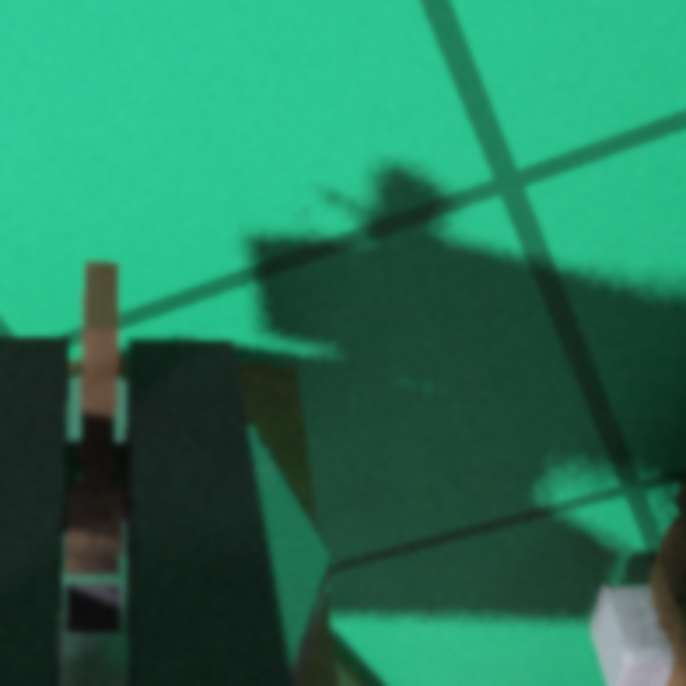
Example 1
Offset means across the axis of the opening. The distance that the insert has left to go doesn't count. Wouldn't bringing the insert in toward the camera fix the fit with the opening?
Yes
